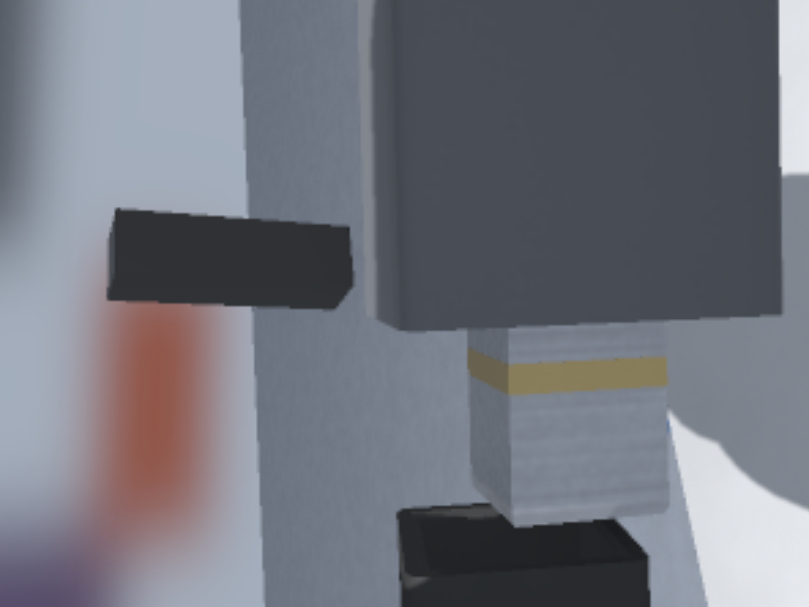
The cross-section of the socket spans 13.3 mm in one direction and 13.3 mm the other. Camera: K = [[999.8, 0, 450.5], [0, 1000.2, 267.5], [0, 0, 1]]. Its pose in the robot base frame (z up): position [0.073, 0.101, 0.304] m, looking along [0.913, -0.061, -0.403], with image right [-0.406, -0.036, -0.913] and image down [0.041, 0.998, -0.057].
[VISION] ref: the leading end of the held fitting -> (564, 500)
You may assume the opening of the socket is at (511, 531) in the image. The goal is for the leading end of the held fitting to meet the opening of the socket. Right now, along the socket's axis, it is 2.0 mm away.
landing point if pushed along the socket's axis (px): (565, 527)
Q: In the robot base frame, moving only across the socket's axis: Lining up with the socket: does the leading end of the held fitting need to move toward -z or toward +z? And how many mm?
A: +z, 4 mm
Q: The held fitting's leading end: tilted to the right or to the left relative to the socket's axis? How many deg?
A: left, 1°
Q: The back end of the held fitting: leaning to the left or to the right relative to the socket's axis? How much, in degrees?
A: right, 1°
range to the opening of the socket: 7.8 cm
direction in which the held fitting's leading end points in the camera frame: [0.02, 1.00, 0.03]
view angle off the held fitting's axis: 75°
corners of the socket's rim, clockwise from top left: (418, 513), (579, 502), (621, 553), (430, 567)
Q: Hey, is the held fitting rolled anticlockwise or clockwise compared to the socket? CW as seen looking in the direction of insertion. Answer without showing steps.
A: anticlockwise
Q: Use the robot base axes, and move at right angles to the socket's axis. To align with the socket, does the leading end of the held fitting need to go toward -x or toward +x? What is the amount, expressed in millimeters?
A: +x, 1 mm
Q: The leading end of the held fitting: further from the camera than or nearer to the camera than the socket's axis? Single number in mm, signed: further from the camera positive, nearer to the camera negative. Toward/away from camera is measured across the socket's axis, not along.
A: 1
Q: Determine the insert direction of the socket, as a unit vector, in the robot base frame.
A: [0.06, 0.99, -0.11]
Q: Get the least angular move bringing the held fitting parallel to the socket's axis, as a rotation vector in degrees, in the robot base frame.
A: [-1, 0, 0]
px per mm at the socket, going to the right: 13.3
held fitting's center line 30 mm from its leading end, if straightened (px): (549, 103)
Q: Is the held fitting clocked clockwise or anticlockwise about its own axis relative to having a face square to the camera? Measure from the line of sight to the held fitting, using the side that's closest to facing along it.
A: anticlockwise
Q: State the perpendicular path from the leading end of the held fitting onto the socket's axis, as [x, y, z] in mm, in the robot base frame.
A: [1.2, 0.4, 4.0]
